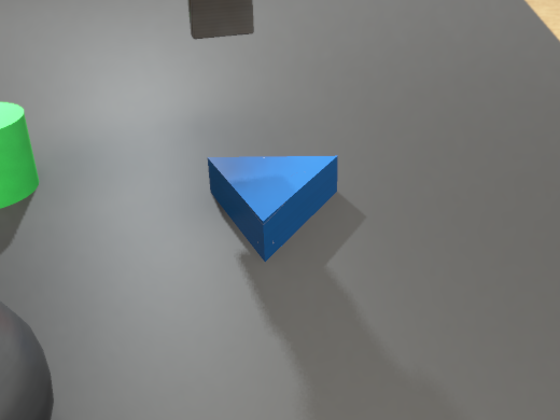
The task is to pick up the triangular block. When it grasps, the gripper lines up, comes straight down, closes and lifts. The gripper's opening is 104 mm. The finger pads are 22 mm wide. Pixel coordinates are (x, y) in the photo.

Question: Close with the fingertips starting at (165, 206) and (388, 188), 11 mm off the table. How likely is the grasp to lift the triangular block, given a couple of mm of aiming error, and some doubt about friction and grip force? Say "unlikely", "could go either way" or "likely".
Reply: could go either way
